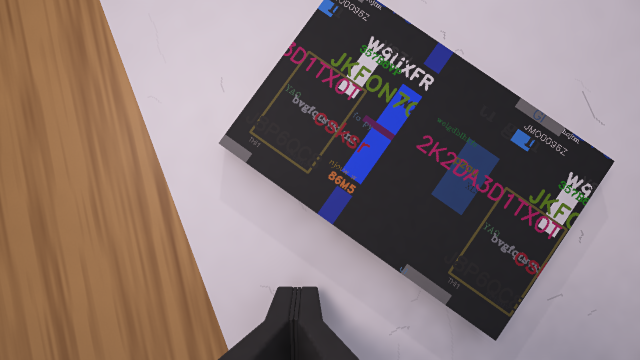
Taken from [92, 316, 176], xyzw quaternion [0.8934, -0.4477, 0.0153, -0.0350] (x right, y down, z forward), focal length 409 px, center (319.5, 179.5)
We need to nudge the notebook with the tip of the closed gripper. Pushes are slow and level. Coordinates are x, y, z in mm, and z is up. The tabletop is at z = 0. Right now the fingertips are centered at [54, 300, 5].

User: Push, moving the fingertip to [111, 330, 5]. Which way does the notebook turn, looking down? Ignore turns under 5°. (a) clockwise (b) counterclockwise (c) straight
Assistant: a
